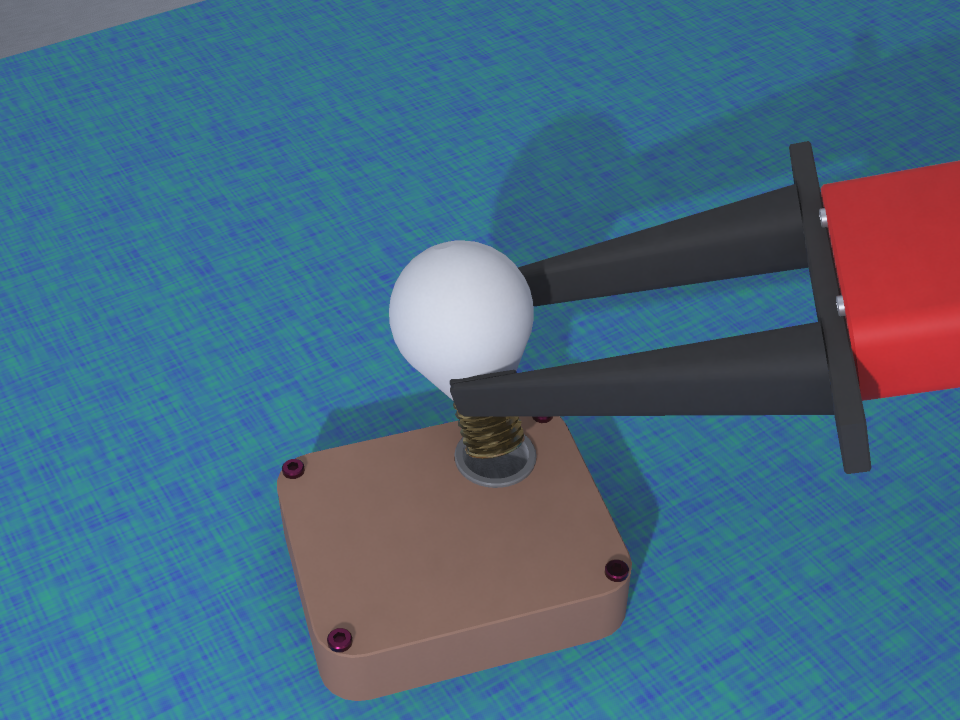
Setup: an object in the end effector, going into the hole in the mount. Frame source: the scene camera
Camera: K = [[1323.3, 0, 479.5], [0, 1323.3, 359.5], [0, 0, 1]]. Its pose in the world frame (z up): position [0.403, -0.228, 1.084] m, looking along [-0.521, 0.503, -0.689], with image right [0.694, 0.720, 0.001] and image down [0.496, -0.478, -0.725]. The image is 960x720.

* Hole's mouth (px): x=495, y=453
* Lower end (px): x=495, y=445
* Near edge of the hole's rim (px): x=495, y=478
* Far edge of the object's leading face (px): x=498, y=433
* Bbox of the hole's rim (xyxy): [462, 429, 528, 478]
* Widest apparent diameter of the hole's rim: 66 px
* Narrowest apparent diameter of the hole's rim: 49 px
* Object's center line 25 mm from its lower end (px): x=473, y=361
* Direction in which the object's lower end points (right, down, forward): [0.23, 0.91, 0.35]
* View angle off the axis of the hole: 42 degrees
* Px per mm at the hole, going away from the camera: 2.7
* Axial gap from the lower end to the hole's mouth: 4 mm
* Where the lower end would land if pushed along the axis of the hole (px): x=495, y=454
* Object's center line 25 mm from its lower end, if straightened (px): x=496, y=379
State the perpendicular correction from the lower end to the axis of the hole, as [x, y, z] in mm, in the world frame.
[-0.2, 0.2, 0.0]
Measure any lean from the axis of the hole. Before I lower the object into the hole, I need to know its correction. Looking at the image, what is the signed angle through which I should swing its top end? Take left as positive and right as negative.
-14°
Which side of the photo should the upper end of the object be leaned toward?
The right.
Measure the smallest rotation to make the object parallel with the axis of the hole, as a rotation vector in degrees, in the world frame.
[6, 26, 0]
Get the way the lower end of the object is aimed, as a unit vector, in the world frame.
[0.43, -0.09, -0.90]
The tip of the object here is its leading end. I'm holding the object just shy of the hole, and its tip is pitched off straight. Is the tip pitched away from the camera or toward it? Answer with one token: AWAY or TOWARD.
TOWARD
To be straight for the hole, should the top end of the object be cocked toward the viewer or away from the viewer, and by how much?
Toward the viewer, 23°
